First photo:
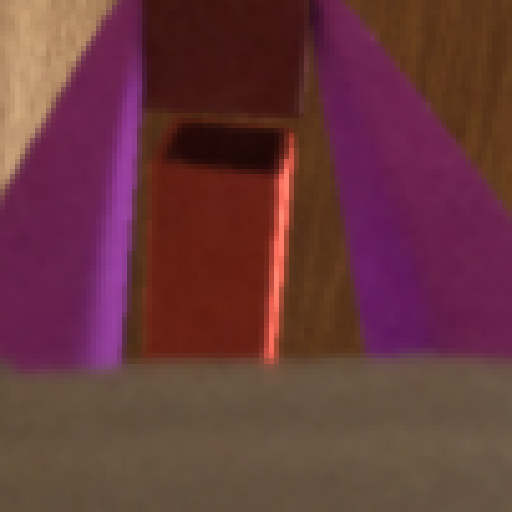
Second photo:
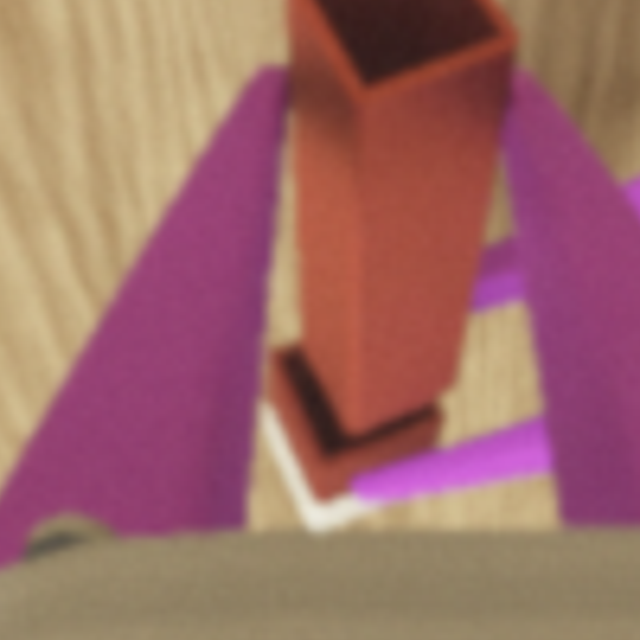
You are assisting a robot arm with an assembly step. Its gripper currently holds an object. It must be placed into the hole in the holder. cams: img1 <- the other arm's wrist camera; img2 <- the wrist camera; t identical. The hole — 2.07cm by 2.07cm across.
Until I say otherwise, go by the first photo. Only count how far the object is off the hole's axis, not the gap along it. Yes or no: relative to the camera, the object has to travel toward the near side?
No
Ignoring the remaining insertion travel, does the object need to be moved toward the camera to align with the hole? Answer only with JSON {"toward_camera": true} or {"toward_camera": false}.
{"toward_camera": false}
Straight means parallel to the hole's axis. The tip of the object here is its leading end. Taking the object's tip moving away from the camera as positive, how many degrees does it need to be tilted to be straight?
2.4°
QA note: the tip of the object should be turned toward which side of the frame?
Left
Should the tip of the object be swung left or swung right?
It should be swung left.
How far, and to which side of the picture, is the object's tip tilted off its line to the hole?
1.9° to the right
